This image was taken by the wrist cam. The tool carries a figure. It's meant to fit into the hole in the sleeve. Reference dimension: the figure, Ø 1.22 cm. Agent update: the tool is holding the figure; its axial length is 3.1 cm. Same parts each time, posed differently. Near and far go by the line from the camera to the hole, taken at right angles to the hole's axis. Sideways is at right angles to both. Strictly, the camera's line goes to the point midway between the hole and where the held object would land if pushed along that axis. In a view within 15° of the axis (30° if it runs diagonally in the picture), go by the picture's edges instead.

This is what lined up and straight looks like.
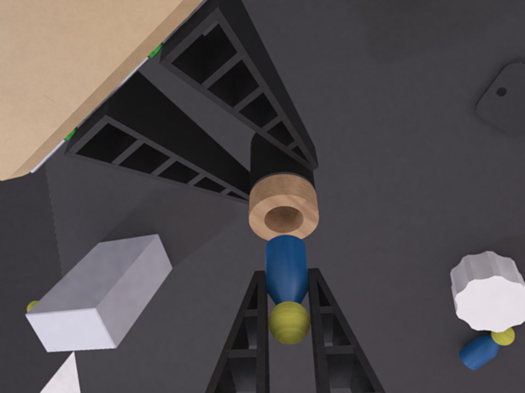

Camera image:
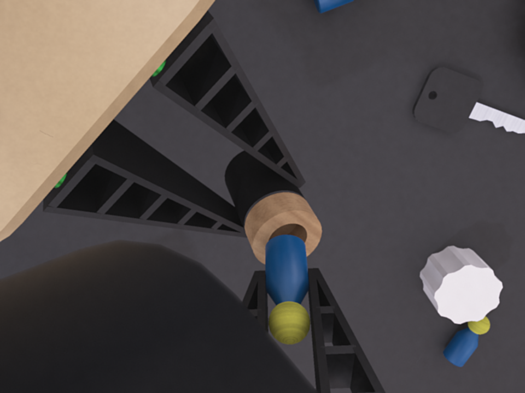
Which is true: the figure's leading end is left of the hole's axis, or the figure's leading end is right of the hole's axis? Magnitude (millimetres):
Left, 1.7 mm
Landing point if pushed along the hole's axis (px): x=282, y=241

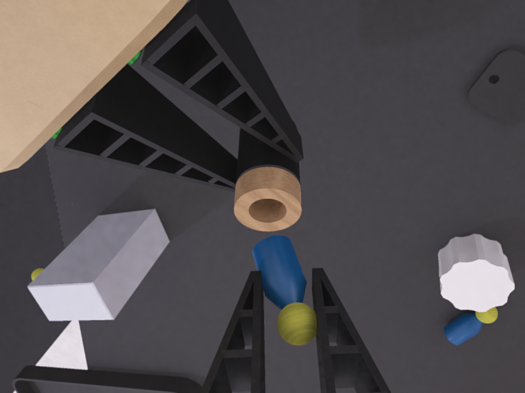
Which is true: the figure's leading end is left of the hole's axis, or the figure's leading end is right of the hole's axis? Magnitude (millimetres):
Right, 1.4 mm
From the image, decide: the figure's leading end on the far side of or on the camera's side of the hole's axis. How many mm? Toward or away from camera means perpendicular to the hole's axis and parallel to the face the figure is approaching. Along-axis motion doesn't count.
Camera's side, 3.6 mm
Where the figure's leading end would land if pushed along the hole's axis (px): x=271, y=203

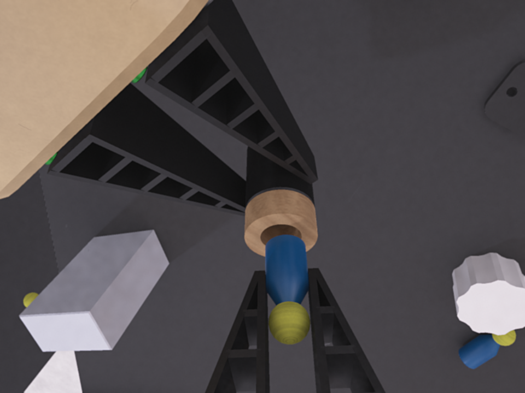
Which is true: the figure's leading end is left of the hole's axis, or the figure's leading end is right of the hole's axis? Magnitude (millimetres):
Right, 1.2 mm
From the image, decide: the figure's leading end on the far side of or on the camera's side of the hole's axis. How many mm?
Far side, 1.1 mm
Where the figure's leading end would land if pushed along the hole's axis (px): x=284, y=239
